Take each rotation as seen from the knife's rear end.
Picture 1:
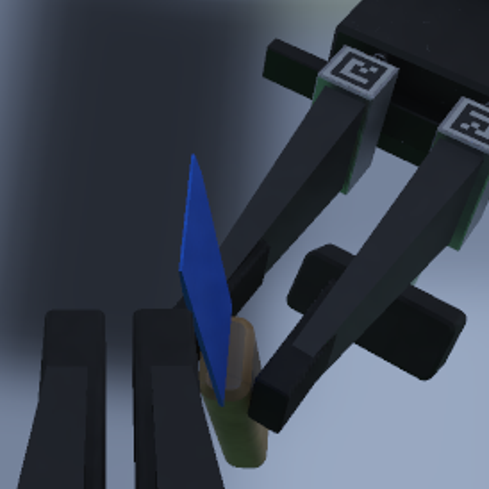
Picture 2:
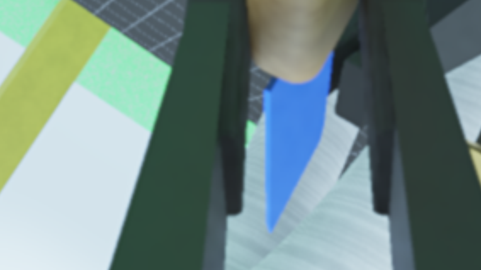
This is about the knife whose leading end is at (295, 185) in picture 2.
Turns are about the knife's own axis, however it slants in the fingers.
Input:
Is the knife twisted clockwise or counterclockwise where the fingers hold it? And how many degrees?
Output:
Clockwise, 28°
